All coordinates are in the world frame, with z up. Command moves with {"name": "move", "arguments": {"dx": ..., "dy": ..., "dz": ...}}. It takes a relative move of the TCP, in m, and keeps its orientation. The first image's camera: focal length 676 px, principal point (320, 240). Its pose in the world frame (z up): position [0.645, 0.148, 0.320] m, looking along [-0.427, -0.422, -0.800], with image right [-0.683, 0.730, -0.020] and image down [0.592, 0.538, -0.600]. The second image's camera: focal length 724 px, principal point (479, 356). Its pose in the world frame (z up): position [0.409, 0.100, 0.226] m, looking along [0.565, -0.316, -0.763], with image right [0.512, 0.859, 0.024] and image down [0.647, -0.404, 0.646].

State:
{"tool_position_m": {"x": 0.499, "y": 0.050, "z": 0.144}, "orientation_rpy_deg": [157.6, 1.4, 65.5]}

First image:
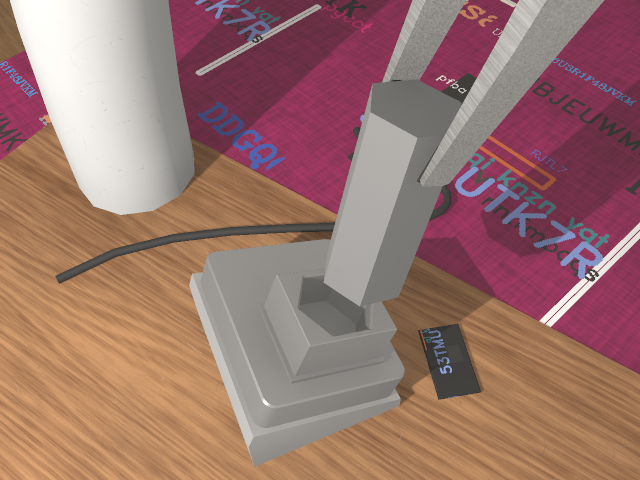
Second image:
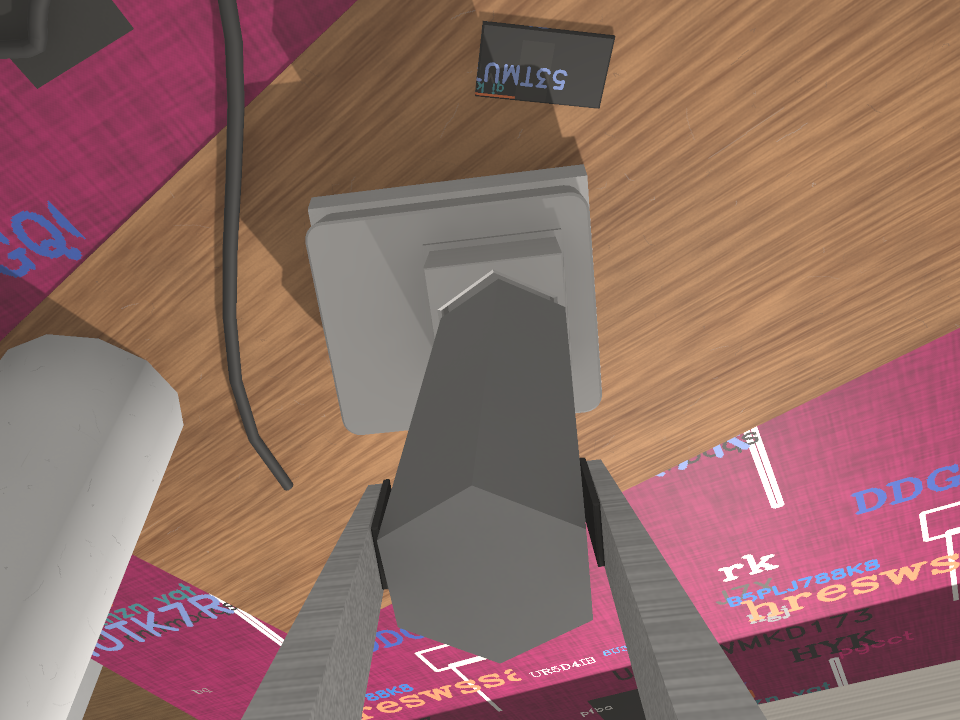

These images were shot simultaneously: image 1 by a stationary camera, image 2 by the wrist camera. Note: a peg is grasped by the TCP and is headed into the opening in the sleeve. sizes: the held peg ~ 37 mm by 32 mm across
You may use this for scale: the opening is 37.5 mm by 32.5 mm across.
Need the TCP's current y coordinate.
0.050 m
